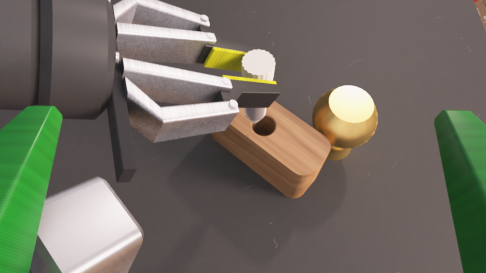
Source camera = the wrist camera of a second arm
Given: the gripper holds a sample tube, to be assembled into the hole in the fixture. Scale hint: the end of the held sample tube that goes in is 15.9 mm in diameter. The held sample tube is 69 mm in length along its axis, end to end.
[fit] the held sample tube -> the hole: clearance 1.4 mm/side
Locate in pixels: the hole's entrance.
[263, 125]
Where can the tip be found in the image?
[254, 121]
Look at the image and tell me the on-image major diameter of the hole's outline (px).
24
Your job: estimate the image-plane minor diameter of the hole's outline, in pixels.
20
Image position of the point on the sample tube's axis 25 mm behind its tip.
[255, 103]
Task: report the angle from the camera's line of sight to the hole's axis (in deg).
31
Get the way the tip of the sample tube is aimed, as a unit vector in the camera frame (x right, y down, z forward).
[-0.01, 0.48, 0.88]
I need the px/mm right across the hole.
1.3
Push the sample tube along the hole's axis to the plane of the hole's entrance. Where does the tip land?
[253, 127]
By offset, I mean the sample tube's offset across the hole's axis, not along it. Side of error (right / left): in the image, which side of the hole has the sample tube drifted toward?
Left
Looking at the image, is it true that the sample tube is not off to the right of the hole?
Yes
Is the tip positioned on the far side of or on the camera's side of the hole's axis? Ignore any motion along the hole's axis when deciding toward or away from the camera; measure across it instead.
camera's side
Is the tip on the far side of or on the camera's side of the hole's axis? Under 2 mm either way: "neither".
camera's side
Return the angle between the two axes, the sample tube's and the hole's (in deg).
0
